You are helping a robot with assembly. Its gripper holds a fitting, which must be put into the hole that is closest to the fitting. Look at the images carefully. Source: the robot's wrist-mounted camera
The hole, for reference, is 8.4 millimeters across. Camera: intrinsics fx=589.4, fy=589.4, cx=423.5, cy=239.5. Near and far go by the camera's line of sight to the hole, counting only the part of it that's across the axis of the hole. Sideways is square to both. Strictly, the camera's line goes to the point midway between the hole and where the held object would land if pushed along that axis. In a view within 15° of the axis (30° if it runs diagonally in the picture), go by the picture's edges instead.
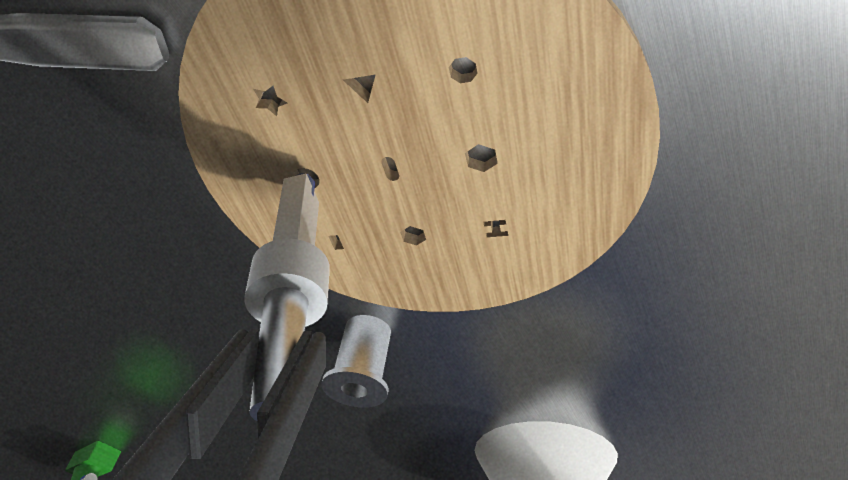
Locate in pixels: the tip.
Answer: (303, 180)
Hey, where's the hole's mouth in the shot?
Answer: (306, 178)
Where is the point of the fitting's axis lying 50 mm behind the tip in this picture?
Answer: (286, 301)
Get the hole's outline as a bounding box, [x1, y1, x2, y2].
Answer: [292, 168, 319, 189]
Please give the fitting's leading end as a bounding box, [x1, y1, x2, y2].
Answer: [293, 173, 312, 188]
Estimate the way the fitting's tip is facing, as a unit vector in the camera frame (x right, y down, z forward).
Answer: [-0.07, -0.66, 0.75]
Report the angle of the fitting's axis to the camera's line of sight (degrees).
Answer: 36°
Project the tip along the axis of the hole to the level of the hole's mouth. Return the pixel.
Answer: (305, 174)
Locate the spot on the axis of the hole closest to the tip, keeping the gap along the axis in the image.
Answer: (303, 184)
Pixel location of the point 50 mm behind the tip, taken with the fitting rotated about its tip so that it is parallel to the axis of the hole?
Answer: (249, 309)
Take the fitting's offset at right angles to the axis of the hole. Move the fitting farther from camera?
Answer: Yes
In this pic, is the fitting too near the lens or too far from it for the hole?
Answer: Too near
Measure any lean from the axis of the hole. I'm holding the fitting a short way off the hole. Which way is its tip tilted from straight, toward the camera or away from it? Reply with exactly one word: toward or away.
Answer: away
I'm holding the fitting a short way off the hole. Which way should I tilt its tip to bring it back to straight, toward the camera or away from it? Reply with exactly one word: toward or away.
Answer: toward
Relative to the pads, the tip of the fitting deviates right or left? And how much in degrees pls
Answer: left, 6°
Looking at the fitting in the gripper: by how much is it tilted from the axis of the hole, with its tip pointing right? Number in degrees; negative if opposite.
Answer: -8
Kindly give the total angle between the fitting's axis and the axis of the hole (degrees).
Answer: 12°
